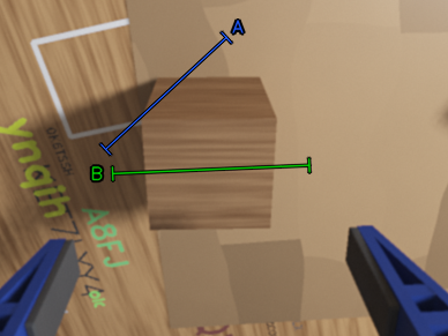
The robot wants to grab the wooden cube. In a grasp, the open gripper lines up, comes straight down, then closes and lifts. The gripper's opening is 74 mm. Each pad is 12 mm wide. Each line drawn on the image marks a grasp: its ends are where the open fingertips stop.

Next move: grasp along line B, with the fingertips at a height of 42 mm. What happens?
It's held firmly, and lifts cleanly.
